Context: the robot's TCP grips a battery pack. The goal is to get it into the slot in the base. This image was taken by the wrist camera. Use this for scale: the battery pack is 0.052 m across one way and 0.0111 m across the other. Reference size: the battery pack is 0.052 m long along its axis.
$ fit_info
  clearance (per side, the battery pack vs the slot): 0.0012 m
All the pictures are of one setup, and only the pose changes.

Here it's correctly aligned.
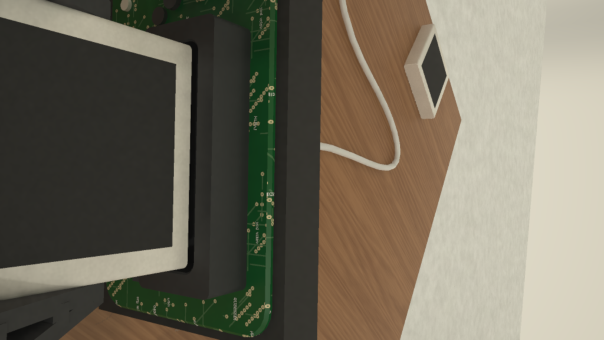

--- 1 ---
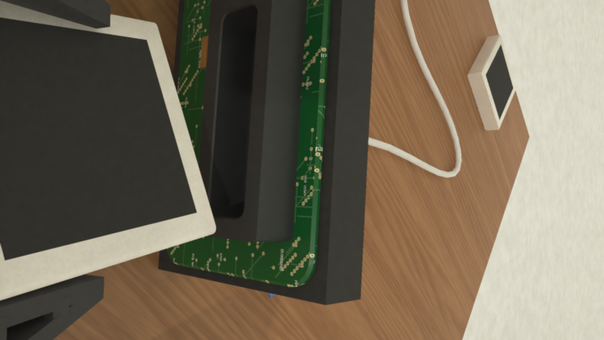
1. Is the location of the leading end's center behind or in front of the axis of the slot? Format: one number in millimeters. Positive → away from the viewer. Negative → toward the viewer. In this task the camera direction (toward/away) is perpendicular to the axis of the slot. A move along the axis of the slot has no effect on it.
2
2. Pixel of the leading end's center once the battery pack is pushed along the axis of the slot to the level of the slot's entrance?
(219, 141)
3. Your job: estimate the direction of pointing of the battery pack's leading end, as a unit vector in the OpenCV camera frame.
[0.52, -0.10, 0.85]

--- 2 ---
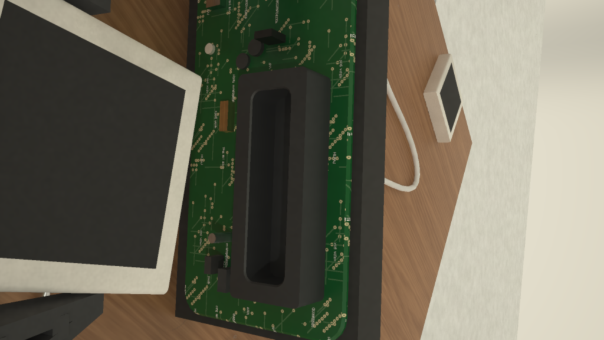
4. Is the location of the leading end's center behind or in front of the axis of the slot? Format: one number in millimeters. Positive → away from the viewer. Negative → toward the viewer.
7
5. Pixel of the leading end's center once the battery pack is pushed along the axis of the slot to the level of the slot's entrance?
(248, 185)
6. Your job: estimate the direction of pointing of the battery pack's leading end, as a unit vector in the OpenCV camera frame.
[0.50, 0.21, 0.84]

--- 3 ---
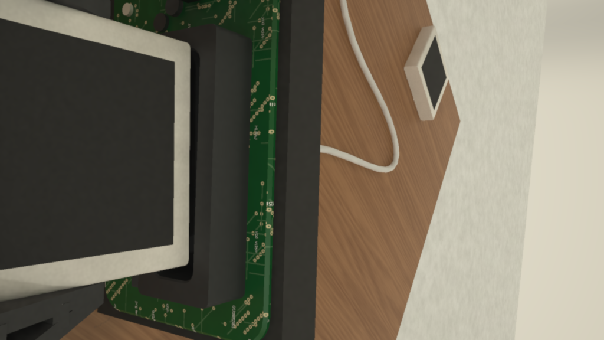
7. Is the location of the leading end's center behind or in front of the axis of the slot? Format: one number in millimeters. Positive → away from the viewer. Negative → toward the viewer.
0
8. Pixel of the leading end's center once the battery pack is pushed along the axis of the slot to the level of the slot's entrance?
(175, 154)
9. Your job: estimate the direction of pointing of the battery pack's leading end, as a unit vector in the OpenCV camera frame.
[0.55, 0.01, 0.83]

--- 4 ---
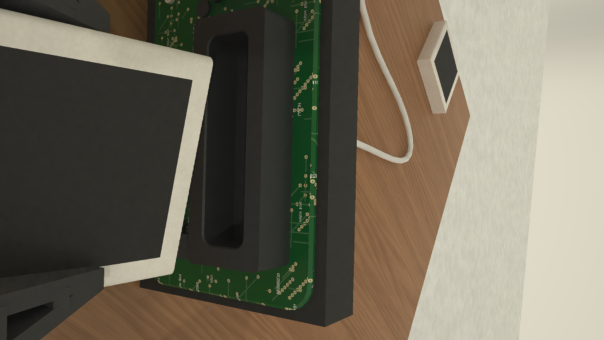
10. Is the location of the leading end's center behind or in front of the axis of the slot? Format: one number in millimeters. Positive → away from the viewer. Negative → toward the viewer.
2
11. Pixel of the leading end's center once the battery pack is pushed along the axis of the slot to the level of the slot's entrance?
(216, 166)
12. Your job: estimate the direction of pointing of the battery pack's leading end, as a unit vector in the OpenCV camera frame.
[0.63, 0.00, 0.78]

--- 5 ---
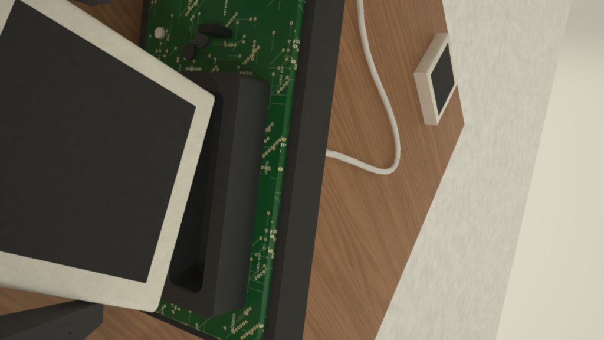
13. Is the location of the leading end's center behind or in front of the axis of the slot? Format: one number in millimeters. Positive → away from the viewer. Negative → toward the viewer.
-10
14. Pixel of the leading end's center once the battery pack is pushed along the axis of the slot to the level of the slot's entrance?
(221, 195)
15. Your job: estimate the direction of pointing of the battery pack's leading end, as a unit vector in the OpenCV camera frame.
[0.57, 0.34, 0.75]

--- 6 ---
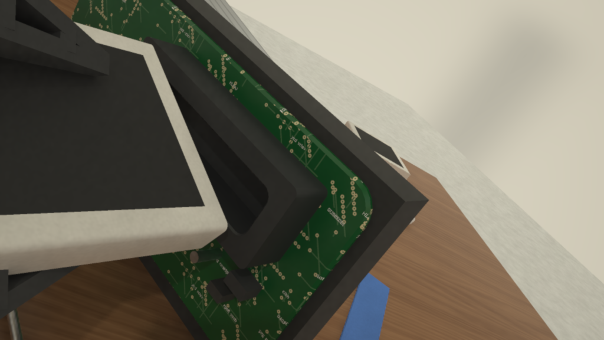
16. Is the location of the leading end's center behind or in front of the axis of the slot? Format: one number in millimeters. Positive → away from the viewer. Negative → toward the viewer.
-1
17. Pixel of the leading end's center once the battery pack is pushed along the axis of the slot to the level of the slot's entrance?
(192, 143)
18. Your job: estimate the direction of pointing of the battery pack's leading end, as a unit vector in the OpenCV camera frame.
[0.56, 0.03, 0.83]

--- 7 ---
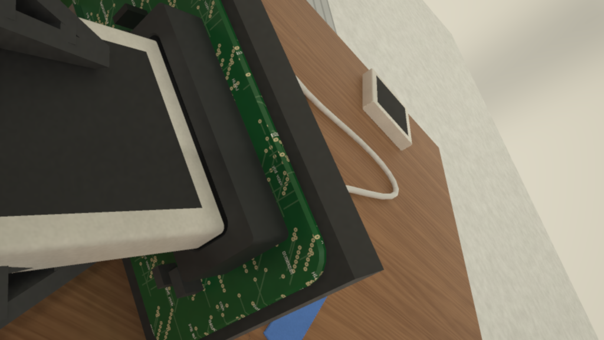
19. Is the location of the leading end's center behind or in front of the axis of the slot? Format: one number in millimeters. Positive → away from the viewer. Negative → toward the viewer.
-1
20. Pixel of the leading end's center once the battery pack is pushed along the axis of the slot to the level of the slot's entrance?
(175, 140)
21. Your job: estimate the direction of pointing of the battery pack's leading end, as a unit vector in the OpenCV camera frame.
[0.56, 0.03, 0.83]
